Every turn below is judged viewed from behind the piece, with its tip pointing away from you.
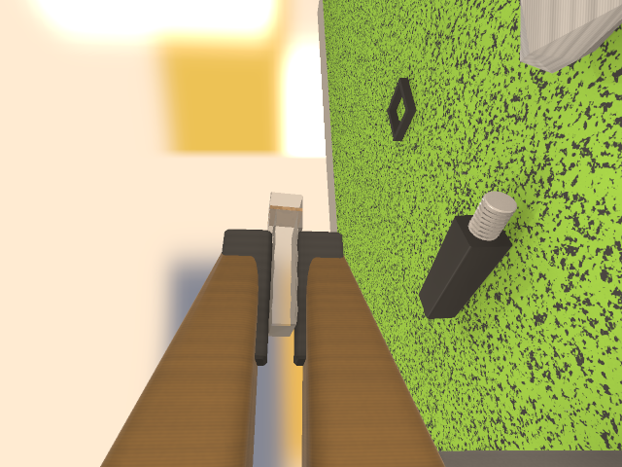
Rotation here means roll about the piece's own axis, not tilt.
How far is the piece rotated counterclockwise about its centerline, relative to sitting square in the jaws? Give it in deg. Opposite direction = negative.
-5
